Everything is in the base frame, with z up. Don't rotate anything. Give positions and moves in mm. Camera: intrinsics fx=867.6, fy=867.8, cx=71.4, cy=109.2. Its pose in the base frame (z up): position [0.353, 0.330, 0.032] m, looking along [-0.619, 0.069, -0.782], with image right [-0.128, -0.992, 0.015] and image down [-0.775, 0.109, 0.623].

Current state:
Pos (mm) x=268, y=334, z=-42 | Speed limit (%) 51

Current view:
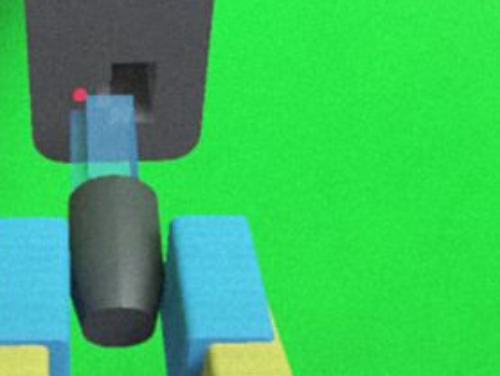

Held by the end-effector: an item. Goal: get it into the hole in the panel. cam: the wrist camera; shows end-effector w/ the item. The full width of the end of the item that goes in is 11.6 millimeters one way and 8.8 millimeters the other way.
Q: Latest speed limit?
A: 51%

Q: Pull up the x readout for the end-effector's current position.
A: 268

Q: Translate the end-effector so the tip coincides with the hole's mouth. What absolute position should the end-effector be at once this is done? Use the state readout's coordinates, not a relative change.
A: x=264, y=330, z=-52
